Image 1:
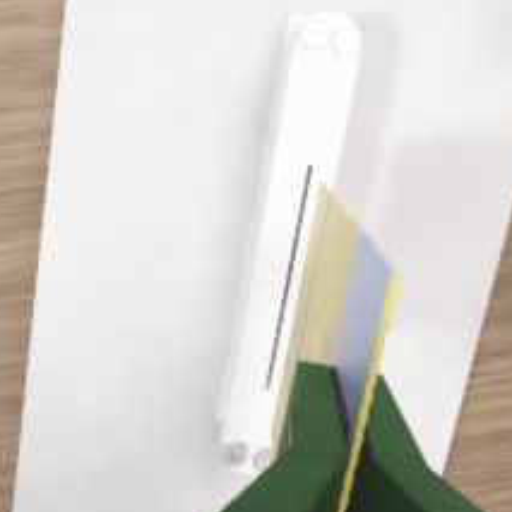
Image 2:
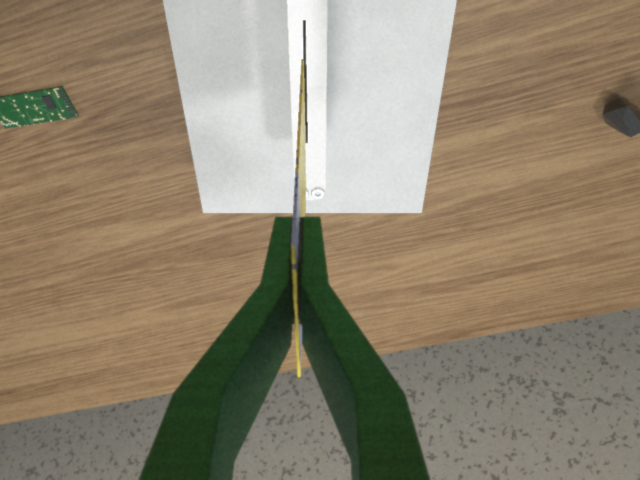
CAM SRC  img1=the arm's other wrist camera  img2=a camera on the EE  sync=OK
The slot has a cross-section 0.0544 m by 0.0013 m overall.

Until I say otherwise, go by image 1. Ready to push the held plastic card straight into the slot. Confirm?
Yes. It's lined up and straight, so push it straight in.
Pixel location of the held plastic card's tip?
[296, 312]
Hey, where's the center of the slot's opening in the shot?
[288, 281]
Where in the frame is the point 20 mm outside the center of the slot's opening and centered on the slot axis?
[293, 302]
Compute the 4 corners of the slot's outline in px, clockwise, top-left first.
[307, 168], [312, 169], [270, 386], [265, 385]
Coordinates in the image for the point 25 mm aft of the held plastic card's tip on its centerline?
[305, 347]
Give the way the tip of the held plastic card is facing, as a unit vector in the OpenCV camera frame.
[-0.01, -0.33, 0.94]
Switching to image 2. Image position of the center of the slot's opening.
[305, 86]
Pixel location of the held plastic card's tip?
[304, 127]
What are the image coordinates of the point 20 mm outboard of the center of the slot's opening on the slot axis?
[304, 115]
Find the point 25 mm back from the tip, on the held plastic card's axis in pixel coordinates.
[302, 171]
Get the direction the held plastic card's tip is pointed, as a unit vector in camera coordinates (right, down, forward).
[0.00, -0.71, 0.71]
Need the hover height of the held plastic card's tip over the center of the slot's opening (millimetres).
29 mm
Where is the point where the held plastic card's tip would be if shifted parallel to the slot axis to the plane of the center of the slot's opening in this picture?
[305, 86]
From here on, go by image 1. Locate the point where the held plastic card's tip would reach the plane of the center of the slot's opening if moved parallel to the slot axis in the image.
[288, 282]
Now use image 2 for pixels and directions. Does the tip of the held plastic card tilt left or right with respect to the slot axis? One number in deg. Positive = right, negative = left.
0.2
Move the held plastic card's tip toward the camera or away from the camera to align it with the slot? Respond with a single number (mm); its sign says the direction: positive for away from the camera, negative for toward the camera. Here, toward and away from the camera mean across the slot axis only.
0
